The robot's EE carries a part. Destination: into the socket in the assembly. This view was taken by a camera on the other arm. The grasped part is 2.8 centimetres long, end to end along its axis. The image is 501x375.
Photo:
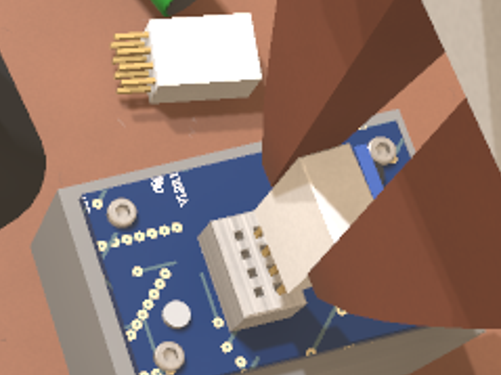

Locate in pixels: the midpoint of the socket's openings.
(259, 261)
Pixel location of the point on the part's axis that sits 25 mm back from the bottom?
(335, 203)
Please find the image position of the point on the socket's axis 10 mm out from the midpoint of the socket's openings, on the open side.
(280, 240)
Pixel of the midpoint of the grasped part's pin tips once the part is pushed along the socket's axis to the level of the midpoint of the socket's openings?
(274, 264)
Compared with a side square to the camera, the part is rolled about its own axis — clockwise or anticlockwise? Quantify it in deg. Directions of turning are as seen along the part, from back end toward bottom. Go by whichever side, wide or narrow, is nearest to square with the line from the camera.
clockwise, 28 degrees
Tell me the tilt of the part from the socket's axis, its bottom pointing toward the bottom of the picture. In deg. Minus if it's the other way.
0
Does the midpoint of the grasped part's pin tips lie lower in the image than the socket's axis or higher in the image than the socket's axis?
lower
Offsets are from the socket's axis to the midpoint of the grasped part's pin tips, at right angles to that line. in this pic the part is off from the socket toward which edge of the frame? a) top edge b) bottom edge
b
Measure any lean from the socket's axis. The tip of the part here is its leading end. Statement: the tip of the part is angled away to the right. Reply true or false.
true
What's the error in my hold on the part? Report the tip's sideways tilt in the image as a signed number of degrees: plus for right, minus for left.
2°
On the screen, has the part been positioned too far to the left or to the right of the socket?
It has been positioned too far to the right.
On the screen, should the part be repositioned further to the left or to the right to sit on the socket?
It should be repositioned further to the left.
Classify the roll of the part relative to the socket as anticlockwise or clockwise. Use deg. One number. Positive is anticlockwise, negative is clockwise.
3
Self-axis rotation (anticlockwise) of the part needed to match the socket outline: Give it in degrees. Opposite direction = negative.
-3
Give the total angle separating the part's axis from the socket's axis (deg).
2 degrees
